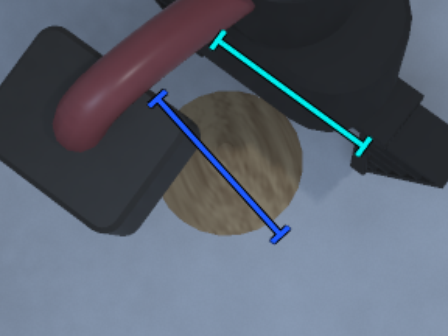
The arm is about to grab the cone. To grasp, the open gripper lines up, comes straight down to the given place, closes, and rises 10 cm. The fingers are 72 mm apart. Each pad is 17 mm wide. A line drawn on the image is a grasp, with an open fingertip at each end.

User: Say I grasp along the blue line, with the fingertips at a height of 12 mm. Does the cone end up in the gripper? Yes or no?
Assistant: No
